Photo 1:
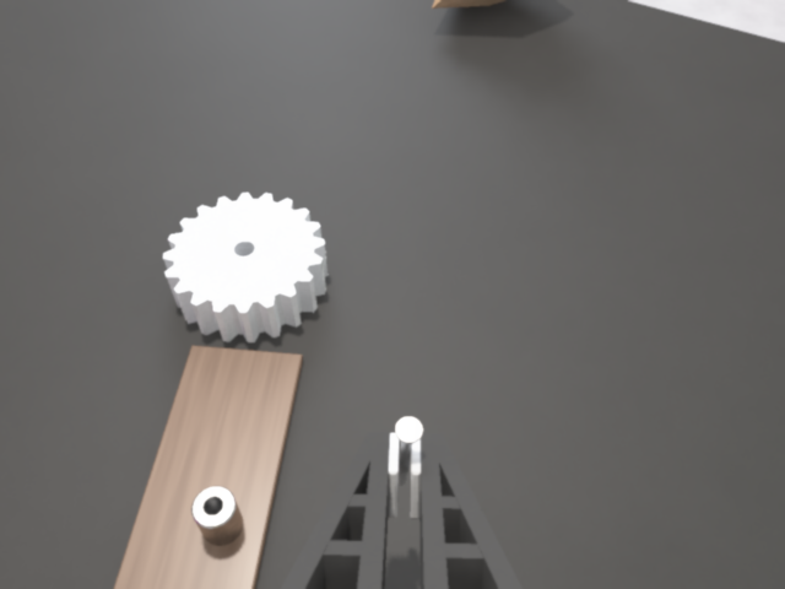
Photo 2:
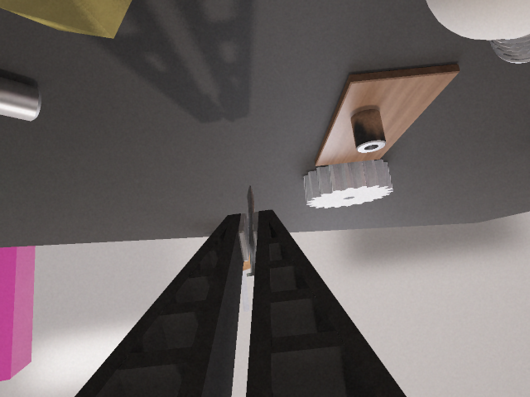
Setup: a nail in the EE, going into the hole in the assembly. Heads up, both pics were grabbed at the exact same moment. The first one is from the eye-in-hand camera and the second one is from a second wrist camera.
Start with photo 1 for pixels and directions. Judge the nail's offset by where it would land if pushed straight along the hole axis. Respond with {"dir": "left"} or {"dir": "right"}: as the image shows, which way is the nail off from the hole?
{"dir": "right"}
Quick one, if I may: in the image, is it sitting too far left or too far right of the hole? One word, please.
right
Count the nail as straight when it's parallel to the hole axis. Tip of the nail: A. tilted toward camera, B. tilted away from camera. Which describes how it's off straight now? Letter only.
B
